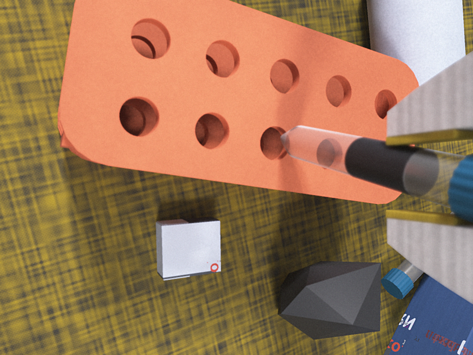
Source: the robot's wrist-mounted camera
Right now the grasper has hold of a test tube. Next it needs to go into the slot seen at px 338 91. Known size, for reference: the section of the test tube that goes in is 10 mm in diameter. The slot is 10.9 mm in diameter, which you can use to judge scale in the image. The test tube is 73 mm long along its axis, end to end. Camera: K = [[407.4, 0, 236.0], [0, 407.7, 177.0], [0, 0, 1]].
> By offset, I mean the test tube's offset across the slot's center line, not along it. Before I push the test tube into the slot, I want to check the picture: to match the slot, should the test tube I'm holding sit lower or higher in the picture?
higher
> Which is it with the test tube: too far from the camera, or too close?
Too close to the camera, 24 mm.
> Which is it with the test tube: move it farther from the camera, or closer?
Move it farther from the camera, 24 mm.
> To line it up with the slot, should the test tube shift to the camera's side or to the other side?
the other side
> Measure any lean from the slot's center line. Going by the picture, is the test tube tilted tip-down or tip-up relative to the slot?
tip-up
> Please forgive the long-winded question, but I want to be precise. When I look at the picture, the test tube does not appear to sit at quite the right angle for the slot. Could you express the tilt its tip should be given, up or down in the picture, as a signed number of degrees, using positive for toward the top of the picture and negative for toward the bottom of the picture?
-9°
